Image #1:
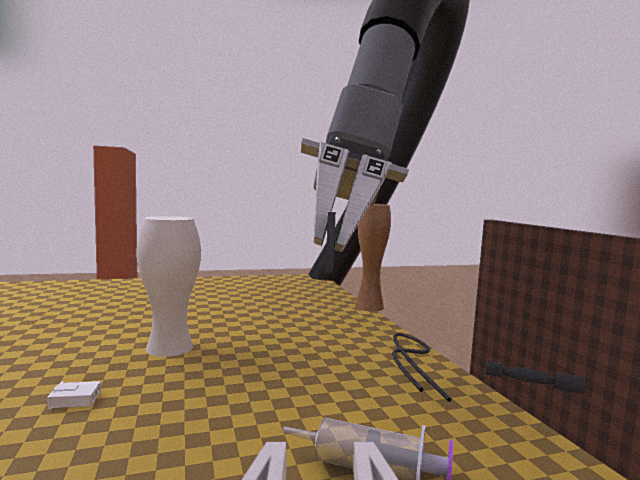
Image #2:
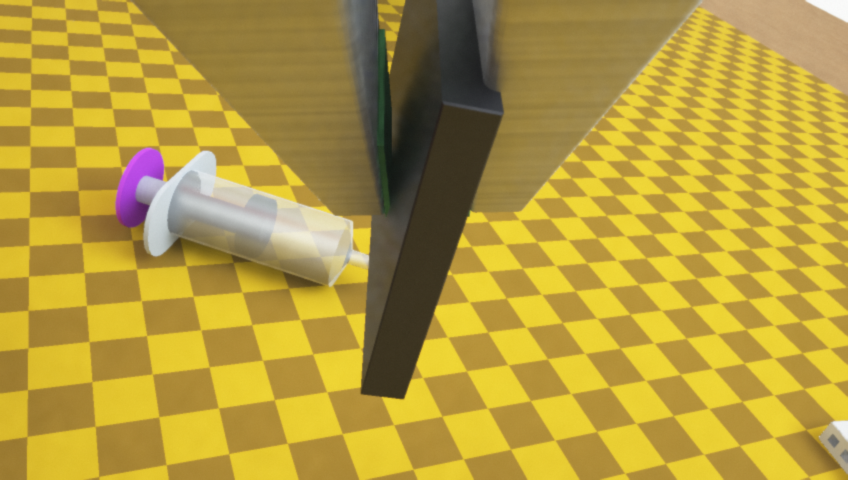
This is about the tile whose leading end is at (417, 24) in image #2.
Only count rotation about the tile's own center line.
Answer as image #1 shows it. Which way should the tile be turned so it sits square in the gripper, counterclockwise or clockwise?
clockwise
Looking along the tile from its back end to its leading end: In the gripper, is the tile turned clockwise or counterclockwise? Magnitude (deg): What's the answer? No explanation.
clockwise, 14 deg
